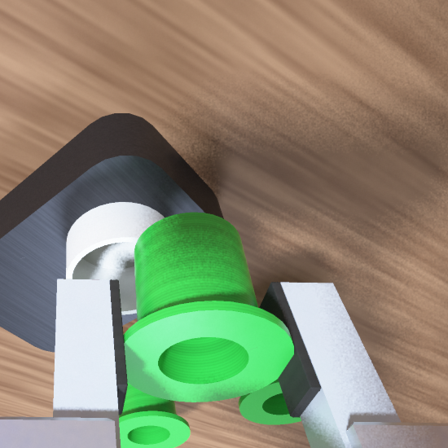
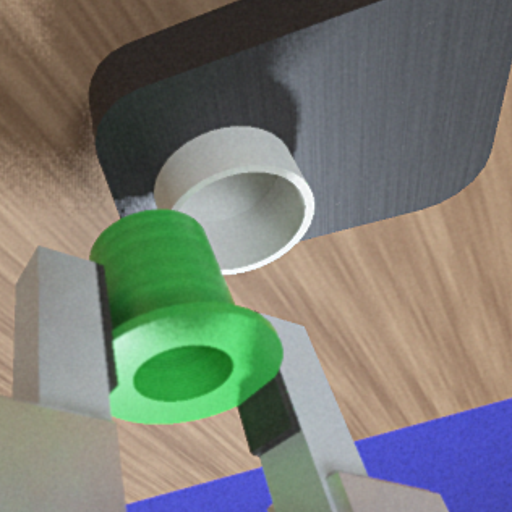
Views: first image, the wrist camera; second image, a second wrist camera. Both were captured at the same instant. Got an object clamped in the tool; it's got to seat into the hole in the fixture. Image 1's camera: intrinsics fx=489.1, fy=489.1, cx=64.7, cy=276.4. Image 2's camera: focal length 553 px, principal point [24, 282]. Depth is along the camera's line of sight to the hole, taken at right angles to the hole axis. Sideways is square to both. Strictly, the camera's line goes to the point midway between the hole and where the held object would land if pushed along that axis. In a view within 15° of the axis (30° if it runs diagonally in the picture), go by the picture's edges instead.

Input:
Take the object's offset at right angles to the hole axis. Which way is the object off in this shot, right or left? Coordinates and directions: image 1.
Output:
It's off to the right.
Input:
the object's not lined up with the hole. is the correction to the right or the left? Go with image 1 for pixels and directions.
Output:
to the left
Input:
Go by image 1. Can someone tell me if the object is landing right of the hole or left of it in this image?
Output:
It's landing right of it.
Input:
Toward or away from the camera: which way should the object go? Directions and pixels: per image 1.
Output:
Away from the camera
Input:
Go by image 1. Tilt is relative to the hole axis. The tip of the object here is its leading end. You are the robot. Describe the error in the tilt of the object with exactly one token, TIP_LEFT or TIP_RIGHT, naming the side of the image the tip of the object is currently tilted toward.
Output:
TIP_RIGHT
